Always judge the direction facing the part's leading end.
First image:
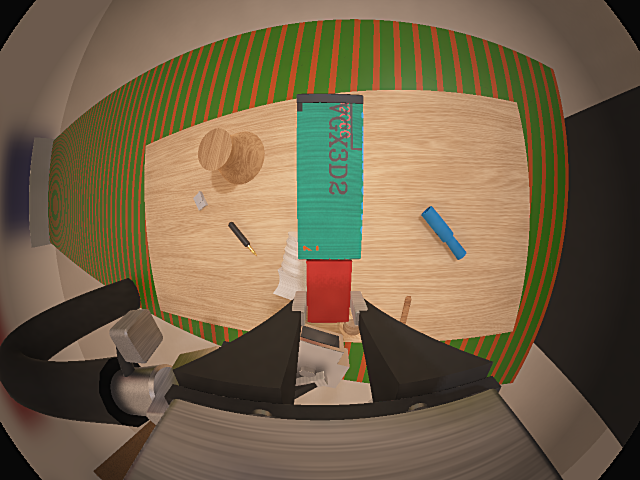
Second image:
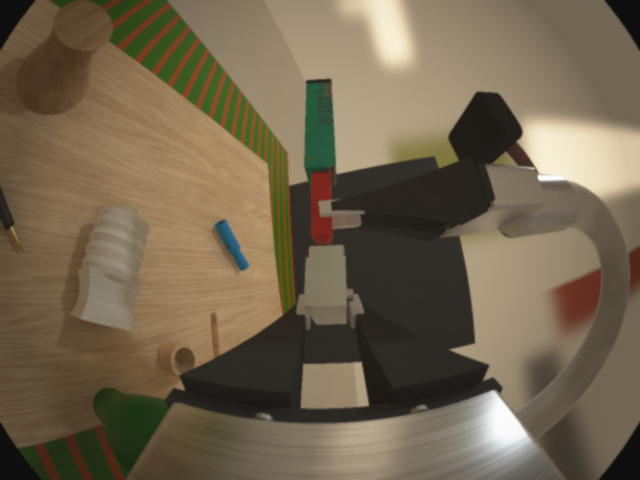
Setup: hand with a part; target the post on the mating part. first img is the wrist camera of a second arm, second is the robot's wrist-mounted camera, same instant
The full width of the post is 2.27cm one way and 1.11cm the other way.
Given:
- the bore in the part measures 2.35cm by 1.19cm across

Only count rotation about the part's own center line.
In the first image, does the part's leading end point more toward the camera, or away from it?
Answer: toward
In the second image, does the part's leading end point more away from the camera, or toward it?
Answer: away
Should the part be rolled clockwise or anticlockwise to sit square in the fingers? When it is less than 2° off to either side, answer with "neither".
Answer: anticlockwise
